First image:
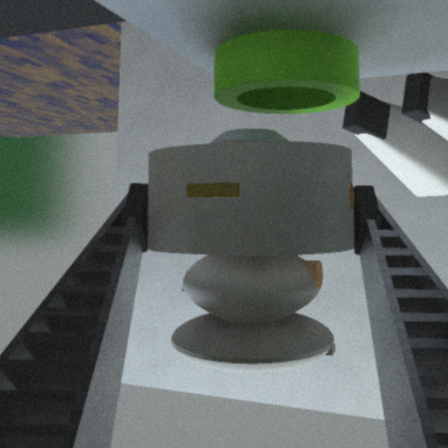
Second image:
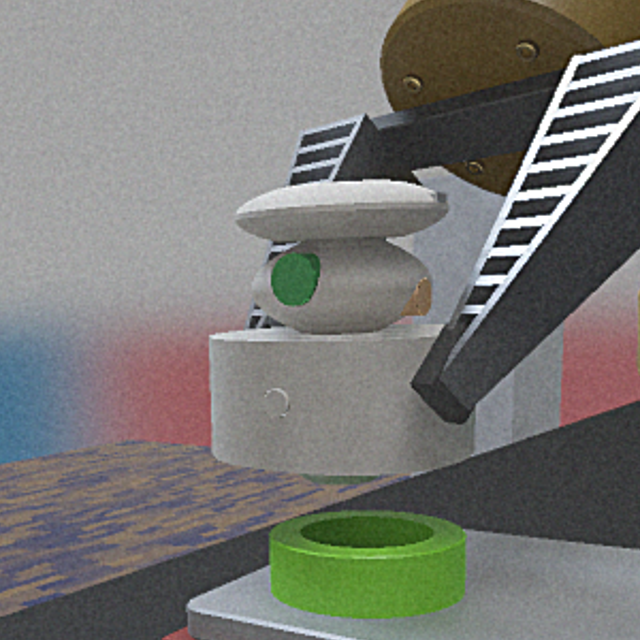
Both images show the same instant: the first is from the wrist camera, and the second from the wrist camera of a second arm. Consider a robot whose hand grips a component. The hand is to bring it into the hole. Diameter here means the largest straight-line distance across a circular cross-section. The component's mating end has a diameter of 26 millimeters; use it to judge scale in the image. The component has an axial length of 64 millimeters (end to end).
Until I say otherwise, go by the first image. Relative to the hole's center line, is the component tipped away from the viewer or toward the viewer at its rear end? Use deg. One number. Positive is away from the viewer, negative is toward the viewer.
1
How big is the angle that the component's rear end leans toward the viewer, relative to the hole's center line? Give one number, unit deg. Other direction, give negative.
-1
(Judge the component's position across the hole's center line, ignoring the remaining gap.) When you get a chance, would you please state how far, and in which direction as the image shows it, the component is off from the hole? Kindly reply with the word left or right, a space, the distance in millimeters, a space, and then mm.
left 10.5 mm
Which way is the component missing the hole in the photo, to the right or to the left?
It's missing it to the left.
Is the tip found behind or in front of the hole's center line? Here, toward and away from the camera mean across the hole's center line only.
in front
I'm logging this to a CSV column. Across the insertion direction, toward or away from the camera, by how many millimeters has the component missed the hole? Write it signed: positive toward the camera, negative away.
2.1
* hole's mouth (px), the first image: (285, 99)
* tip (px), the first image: (249, 132)
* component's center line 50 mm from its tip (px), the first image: (251, 306)
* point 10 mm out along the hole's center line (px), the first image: (285, 132)
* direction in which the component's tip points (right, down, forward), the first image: [-0.01, -1.00, 0.09]
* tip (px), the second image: (340, 477)
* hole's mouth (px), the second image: (366, 531)
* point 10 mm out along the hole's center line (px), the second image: (366, 487)
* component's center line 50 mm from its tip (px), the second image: (340, 253)
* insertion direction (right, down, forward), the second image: [0.04, 0.97, 0.22]
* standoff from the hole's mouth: 10.5 mm
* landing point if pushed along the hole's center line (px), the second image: (340, 522)
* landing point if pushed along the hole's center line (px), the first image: (250, 97)
